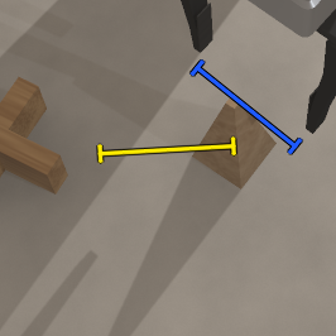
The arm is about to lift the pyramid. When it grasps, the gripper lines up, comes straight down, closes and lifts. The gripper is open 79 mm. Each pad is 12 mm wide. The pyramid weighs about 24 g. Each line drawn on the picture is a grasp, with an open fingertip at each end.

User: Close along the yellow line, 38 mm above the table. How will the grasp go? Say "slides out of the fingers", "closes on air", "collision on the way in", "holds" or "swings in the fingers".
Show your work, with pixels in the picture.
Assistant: Open fingertips: (100, 153) and (233, 146)
Way in: a finger hits the pyramid at (235, 124).
Answer: collision on the way in
